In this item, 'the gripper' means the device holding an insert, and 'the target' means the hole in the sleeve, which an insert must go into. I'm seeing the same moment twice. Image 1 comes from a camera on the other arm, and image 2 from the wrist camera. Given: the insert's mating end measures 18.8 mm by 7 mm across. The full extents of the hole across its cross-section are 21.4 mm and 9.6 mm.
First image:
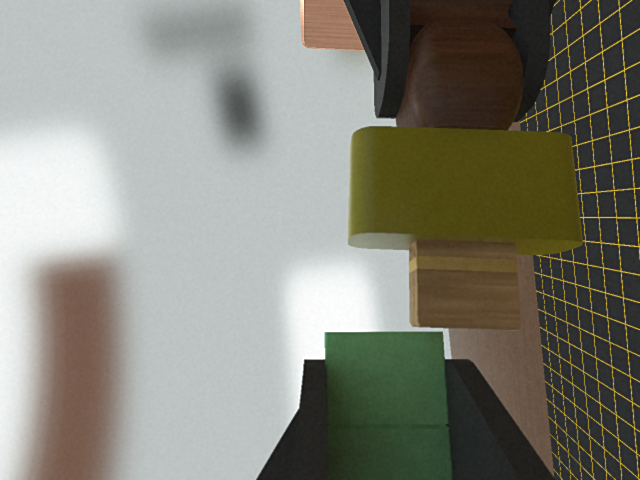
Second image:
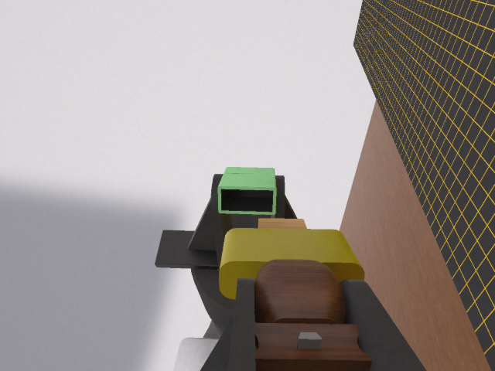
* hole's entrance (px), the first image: [380, 331]
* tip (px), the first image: [463, 328]
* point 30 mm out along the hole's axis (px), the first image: [375, 199]
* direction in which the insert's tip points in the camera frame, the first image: [-0.04, 0.97, -0.23]
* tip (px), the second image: [280, 225]
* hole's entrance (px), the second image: [246, 200]
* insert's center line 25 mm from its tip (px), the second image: [286, 258]
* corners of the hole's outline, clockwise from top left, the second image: [220, 189], [273, 190], [272, 212], [221, 210]
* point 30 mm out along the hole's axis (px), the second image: [242, 235]
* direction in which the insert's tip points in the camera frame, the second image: [0.01, -0.33, 0.94]
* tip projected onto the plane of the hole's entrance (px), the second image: [280, 225]
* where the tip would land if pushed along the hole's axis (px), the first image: [463, 331]
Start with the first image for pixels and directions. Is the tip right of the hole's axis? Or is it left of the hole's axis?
right
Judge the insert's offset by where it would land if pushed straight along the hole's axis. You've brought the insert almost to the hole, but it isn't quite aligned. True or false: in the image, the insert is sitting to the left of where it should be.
False
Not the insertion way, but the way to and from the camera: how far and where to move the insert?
7.1 mm farther from the camera
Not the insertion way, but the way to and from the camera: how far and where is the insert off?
7.1 mm too close to the camera
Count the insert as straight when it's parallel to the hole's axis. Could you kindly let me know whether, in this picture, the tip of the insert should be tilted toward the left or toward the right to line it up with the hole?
The tip should be tilted toward the right.
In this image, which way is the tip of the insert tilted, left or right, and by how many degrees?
Left, 2 degrees
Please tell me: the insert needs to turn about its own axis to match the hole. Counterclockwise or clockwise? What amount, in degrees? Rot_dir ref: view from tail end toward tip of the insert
0°
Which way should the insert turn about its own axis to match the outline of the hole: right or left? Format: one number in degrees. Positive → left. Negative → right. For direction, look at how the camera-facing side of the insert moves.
0
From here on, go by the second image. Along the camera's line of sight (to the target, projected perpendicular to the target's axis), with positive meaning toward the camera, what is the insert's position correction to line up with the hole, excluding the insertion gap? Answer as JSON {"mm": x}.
{"mm": 11.0}
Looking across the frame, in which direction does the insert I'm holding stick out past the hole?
To the right.
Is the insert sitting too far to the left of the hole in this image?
No
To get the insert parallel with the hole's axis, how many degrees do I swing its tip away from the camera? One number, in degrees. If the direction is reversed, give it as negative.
0
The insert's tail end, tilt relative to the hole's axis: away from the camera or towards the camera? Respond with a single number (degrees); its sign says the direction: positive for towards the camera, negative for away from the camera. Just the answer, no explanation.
0
